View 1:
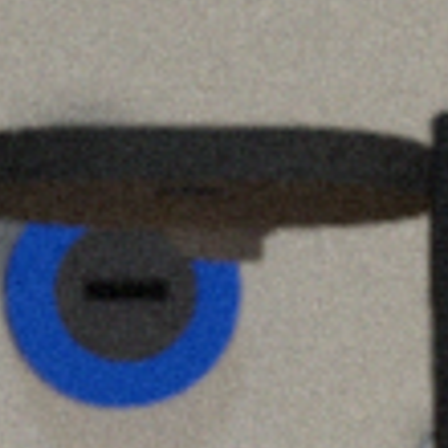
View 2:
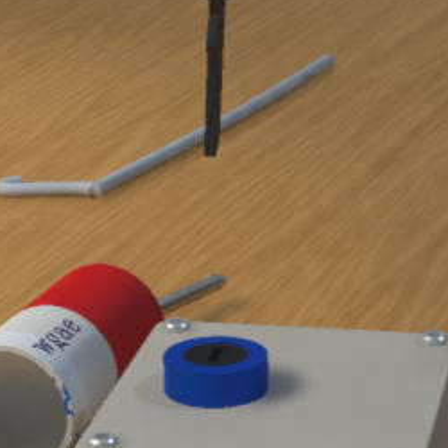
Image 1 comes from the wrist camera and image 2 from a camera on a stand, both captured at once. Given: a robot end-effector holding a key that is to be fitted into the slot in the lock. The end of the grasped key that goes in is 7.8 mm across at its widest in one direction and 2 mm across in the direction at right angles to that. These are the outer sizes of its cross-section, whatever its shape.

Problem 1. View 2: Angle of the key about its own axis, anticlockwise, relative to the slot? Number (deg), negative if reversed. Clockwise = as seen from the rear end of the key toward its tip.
-1
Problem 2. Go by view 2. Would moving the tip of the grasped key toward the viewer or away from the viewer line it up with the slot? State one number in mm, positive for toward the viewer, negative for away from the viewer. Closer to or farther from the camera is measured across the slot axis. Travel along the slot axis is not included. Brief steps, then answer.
Tip at (210, 156), slot at (215, 354)
Gap along the axis ≈ 44.4 mm
Pushed straight in, it lands at (215, 360)
Its miss has a component of 5.8 px toward the viewer
Scale that way ≈ 1.7 px/mm
Offset = 5.8 / 1.7 = 3.4 mm
Final answer: -3.4
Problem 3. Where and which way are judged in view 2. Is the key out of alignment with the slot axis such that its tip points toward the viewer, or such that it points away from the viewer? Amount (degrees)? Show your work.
If it were straight, the key would be seen about 74° from end-on
It's seen about 87° from end-on
Its rear end leans 87 - 74 = 13° away from the viewer, so its tip points toward the viewer
Final answer: toward, 13°
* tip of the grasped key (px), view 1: (241, 250)
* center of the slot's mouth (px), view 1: (126, 290)
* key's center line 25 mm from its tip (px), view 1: (220, 217)
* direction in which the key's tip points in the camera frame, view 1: [0.00, 0.16, 0.99]
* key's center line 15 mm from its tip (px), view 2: (213, 82)
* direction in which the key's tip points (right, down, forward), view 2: [-0.05, 0.99, 0.16]
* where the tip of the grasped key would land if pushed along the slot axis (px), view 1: (161, 283)
